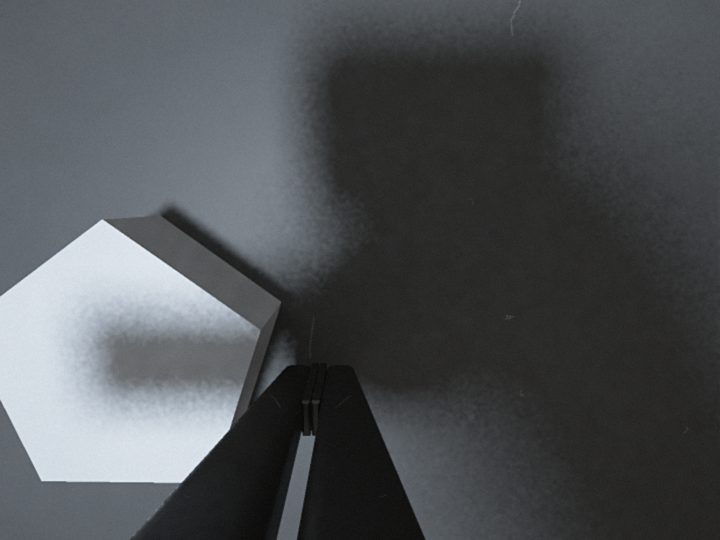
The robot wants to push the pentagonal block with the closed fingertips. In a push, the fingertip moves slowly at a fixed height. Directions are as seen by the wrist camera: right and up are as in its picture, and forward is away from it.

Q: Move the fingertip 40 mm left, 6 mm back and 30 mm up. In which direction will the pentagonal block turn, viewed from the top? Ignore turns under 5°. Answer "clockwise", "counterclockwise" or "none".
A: counterclockwise

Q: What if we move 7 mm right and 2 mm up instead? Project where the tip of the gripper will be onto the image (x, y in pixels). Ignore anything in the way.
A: [344, 368]
